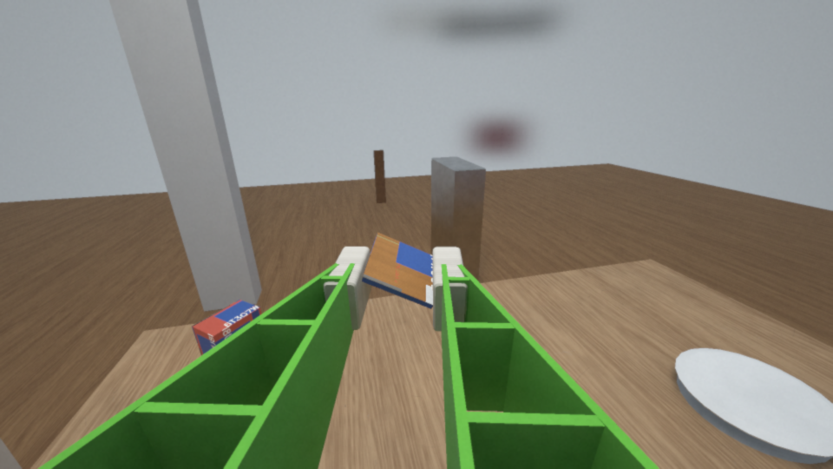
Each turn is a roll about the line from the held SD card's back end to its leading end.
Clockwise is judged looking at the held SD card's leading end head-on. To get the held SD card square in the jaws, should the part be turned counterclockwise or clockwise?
clockwise
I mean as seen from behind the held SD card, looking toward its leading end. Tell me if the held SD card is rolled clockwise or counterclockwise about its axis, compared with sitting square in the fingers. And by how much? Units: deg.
clockwise, 25.3°
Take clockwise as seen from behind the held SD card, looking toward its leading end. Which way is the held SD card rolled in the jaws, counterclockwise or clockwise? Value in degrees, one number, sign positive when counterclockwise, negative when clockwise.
-25.3
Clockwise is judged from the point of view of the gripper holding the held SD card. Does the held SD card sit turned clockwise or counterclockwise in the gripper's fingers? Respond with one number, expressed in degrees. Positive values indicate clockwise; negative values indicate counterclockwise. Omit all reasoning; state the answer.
25.3
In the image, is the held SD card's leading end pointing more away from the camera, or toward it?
away
